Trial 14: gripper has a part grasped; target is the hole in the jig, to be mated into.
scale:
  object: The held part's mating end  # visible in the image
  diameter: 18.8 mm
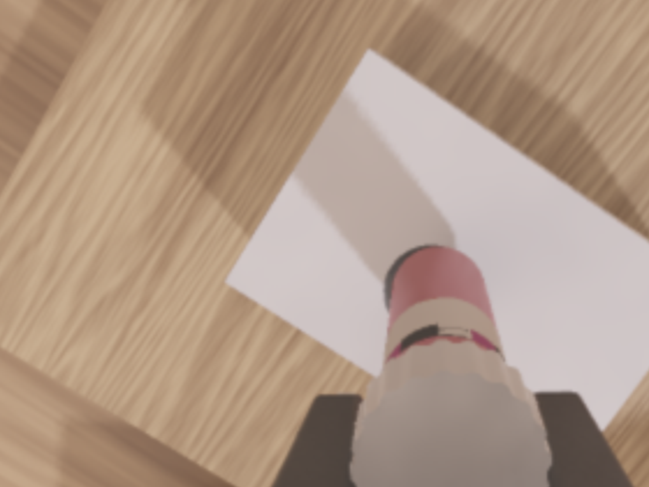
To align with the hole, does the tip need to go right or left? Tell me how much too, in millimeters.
left, 1 mm

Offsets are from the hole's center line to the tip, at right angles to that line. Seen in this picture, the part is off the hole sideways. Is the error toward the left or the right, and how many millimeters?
Toward the right, 1 mm

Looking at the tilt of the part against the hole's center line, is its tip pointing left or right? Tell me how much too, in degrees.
right, 1°

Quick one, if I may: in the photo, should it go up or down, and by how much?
Down, 2 mm

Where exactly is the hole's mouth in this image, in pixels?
(430, 292)

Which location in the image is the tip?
(439, 292)

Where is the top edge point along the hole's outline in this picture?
(430, 244)

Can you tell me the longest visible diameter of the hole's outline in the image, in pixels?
95 px

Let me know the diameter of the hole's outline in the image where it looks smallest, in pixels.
93 px

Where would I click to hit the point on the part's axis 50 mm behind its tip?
(443, 355)

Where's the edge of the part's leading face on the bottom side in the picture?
(438, 333)

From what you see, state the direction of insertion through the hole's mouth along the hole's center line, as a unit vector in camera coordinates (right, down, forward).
[-0.02, -0.30, 0.95]

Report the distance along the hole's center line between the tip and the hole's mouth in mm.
Unclear when looking along the axis: probably 0 to 13 mm. A look from the side would settle it.

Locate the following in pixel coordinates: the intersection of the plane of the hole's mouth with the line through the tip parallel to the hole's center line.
(437, 283)
